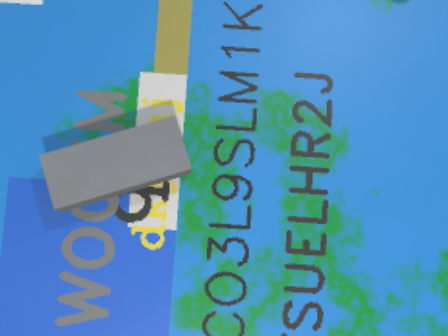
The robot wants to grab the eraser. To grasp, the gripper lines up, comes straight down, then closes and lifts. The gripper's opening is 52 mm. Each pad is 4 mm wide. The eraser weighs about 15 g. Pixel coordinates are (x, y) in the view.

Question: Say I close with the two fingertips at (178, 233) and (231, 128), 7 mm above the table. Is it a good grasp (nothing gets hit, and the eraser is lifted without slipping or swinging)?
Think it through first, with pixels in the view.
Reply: Way in: clear.
Between the pads: nothing. They close 5 mm to the side of it.
Answer: No.
